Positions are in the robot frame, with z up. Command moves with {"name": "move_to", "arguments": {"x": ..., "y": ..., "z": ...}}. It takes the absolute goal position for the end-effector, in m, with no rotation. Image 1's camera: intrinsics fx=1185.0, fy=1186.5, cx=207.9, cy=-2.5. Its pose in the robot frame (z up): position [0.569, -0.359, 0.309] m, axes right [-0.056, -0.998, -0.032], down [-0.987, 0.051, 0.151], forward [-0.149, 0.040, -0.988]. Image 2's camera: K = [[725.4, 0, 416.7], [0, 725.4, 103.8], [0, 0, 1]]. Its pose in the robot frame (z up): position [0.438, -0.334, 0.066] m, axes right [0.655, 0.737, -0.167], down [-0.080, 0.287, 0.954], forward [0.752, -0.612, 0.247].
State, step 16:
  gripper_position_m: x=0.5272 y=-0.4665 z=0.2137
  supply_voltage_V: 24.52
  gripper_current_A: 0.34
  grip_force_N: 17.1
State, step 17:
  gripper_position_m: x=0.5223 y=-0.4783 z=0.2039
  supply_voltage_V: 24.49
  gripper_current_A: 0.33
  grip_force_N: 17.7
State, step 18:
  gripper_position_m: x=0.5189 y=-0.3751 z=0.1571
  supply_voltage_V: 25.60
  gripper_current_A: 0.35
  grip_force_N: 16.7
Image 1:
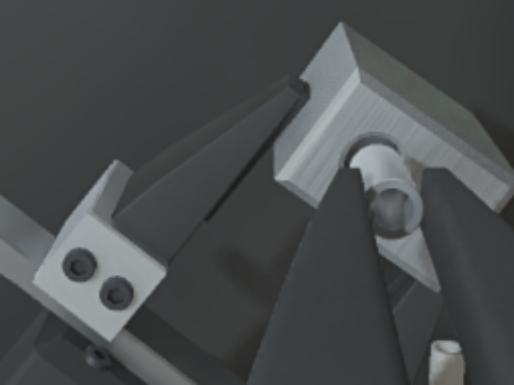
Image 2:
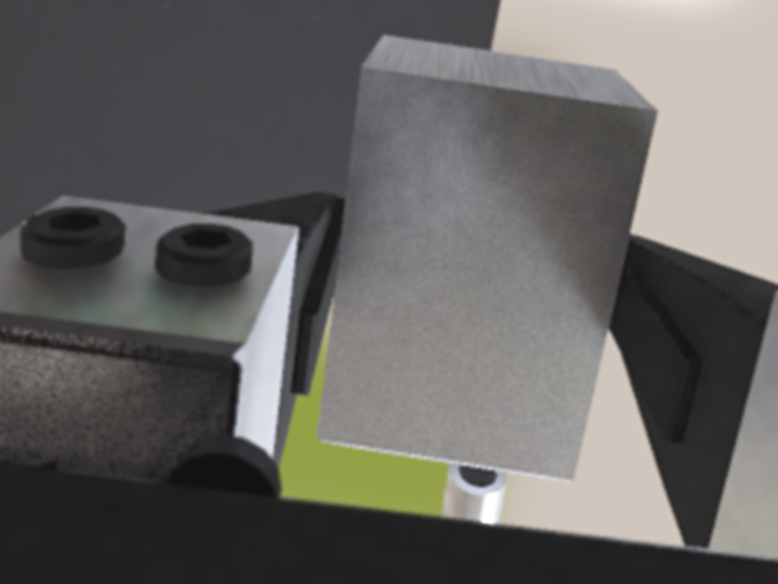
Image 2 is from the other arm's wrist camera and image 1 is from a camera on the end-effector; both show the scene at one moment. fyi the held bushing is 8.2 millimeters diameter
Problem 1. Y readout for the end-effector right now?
-0.3751
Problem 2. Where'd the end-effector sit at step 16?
x=0.5272 y=-0.4665 z=0.2137
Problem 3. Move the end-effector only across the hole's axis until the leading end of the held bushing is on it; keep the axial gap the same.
{"name": "move_to", "arguments": {"x": 0.5169, "y": -0.3755, "z": 0.1572}}
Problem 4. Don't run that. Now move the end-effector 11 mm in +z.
{"name": "move_to", "arguments": {"x": 0.5189, "y": -0.3751, "z": 0.1681}}
